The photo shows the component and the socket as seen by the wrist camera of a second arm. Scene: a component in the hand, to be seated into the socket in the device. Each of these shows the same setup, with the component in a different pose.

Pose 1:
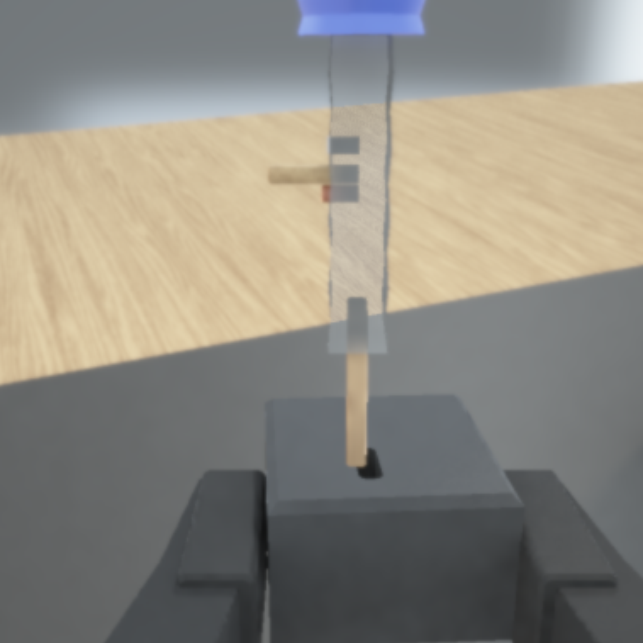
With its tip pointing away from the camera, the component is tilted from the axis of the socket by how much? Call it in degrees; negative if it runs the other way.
0
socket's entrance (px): (367, 462)
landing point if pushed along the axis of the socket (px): (354, 517)

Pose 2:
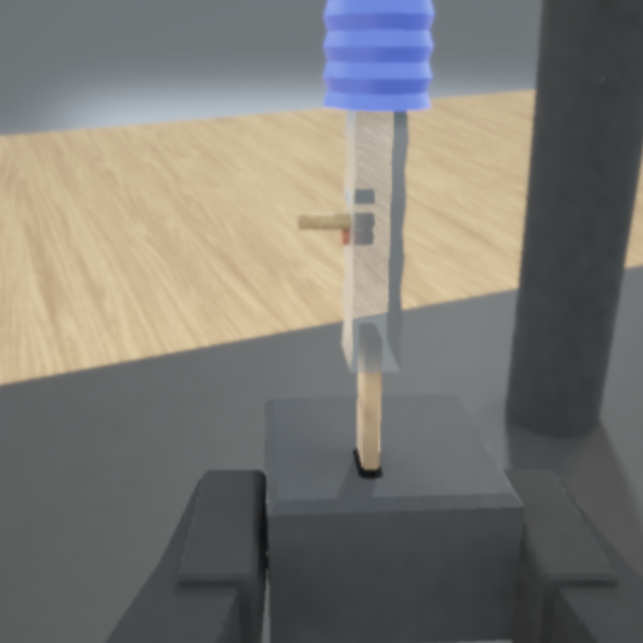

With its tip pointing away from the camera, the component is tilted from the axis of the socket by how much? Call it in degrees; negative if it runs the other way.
0
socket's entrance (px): (367, 462)
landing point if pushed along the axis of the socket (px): (367, 462)

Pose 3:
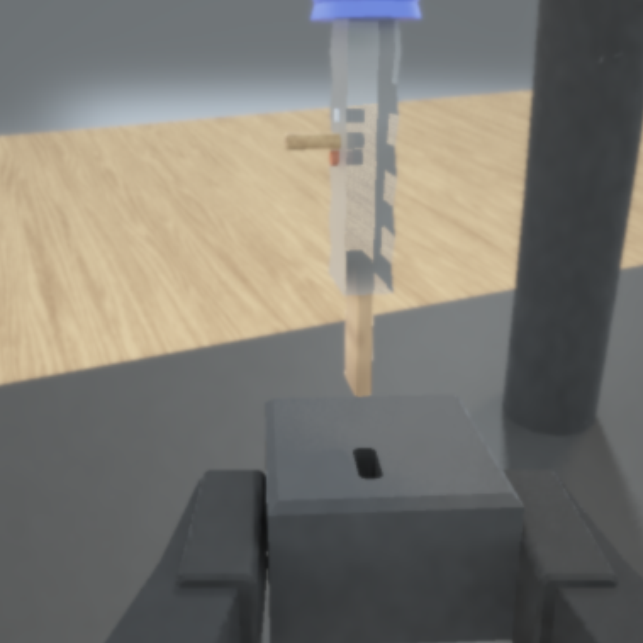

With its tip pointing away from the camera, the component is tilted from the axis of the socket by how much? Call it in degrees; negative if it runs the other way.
0
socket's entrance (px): (367, 462)
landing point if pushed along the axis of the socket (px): (356, 457)

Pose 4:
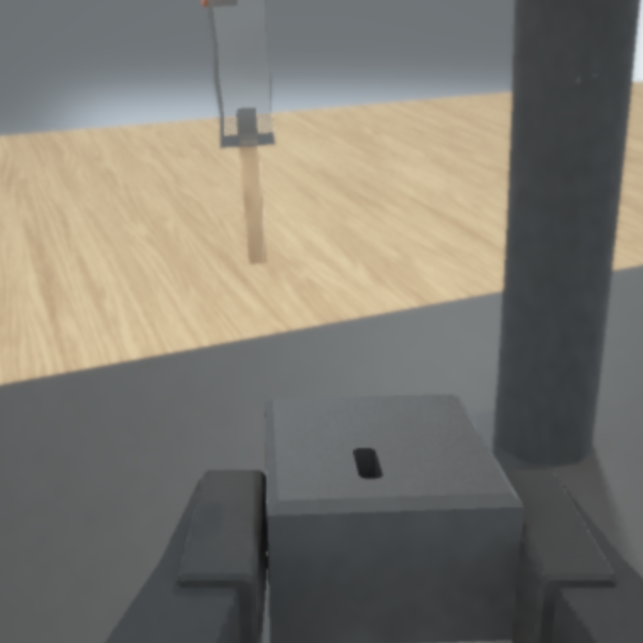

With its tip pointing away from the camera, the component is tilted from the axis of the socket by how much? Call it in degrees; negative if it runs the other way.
2
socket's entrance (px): (367, 462)
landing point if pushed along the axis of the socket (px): (261, 467)

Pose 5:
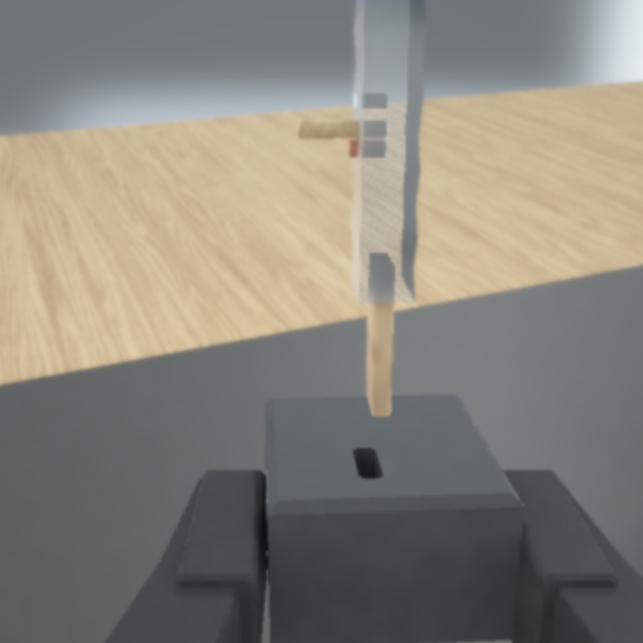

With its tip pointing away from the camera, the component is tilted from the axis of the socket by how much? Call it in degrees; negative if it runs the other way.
0
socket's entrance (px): (367, 462)
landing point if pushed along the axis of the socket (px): (375, 500)

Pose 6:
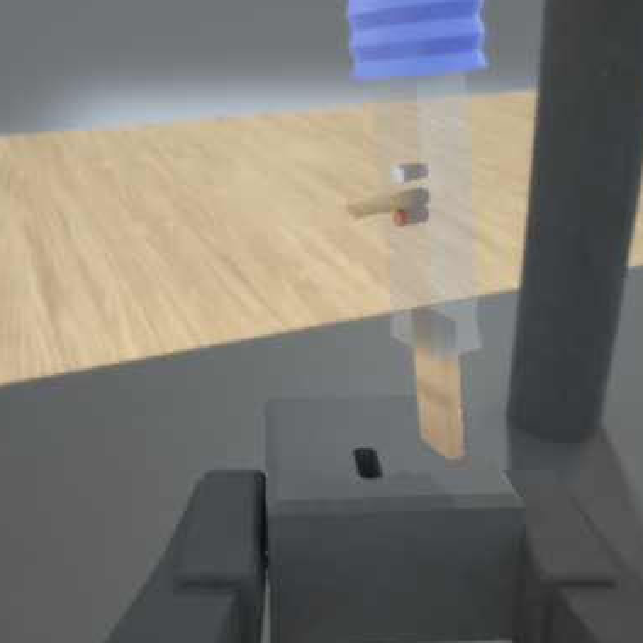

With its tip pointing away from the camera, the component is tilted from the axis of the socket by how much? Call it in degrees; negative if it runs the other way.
1
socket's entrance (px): (367, 462)
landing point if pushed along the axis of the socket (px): (439, 483)

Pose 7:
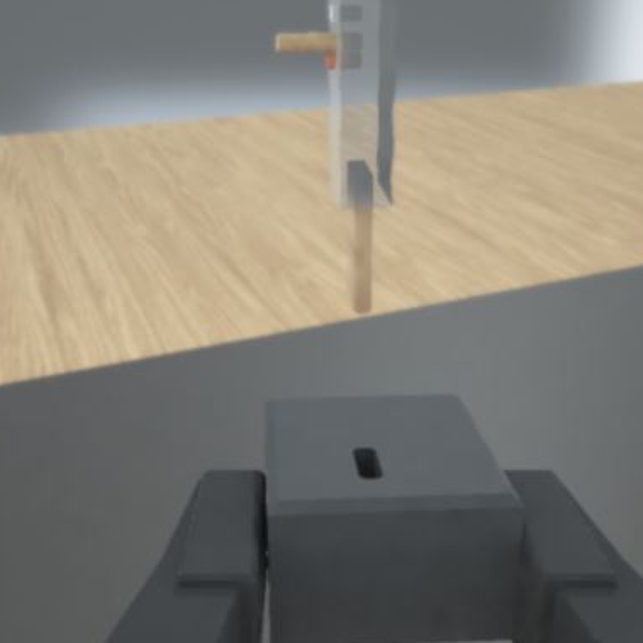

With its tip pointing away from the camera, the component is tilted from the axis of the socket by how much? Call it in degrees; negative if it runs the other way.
7
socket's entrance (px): (367, 462)
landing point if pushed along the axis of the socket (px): (355, 459)

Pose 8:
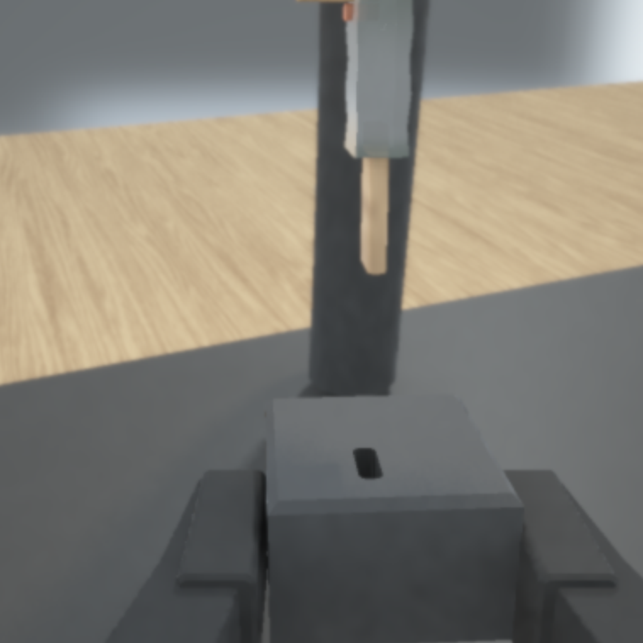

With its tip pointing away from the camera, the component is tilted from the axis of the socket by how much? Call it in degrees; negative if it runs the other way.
0
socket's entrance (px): (367, 462)
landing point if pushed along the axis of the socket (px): (368, 462)
